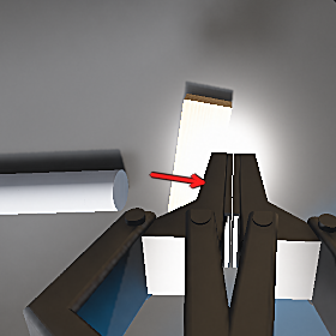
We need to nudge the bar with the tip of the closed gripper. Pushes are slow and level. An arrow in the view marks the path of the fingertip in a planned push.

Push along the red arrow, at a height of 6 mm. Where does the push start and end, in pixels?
From (152, 174) to (202, 182)

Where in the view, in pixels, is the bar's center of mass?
(198, 162)

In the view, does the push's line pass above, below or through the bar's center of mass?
Below it

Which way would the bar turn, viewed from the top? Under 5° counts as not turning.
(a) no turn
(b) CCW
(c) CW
b
